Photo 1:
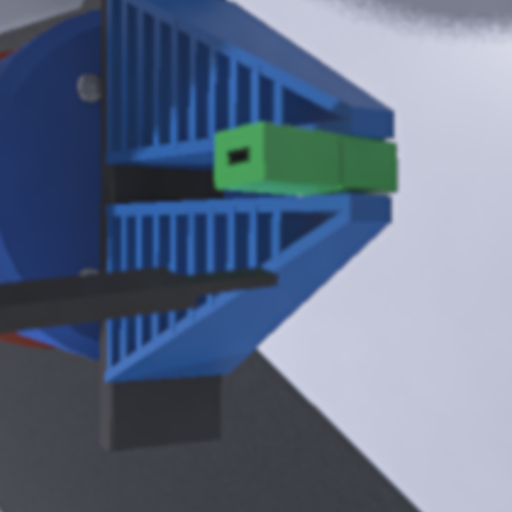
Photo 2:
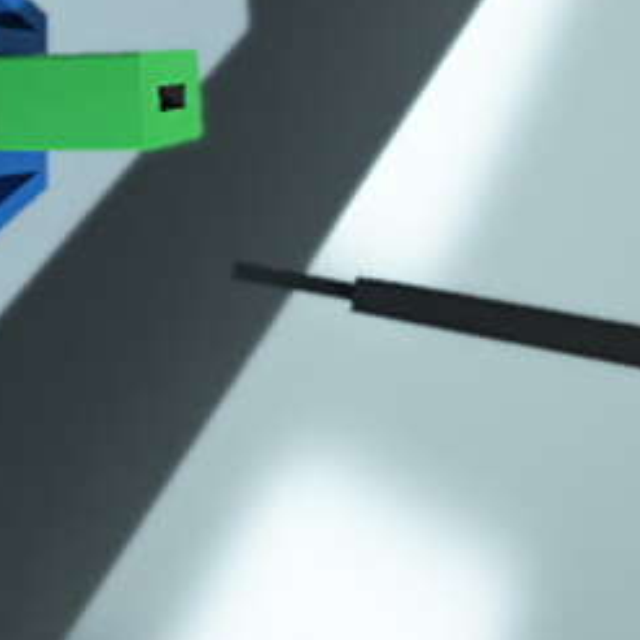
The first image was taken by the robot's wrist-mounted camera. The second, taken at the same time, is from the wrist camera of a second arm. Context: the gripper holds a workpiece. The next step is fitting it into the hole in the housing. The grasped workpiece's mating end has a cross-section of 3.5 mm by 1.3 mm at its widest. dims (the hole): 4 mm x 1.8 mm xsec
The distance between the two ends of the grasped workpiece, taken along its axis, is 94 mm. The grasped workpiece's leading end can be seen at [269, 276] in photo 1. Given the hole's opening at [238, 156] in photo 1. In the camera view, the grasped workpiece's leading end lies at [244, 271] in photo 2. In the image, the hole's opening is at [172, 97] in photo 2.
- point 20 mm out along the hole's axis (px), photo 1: [86, 138]
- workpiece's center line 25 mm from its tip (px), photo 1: [47, 302]
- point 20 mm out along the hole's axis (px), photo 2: [451, 92]
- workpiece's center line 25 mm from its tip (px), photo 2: [558, 330]
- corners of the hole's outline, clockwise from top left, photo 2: [158, 86], [184, 83], [186, 107], [159, 112]
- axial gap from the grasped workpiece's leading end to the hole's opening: 1.8 mm
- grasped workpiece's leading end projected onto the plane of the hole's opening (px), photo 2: [222, 270]
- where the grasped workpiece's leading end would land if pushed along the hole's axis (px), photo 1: [282, 276]
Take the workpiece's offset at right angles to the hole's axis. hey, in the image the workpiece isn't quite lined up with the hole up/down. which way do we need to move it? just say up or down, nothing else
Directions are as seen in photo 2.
up
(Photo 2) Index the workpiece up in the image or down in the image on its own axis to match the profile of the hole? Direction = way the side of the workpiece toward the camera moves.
down
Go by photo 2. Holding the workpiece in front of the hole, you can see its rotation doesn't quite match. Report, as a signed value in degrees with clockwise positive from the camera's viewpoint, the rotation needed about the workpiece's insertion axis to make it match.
-16.8 degrees
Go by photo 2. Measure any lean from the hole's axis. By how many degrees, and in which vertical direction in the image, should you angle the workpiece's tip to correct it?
6.8° down
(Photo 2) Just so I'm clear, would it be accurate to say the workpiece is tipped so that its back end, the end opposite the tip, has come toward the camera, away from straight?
Yes
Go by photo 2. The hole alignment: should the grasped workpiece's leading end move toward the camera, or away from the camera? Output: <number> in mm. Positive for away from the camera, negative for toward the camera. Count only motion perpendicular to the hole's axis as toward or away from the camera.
-9.2
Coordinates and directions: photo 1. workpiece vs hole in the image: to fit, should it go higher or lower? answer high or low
high
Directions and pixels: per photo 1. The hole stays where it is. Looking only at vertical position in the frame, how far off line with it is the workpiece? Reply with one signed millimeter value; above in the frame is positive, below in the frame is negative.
-13.1 mm
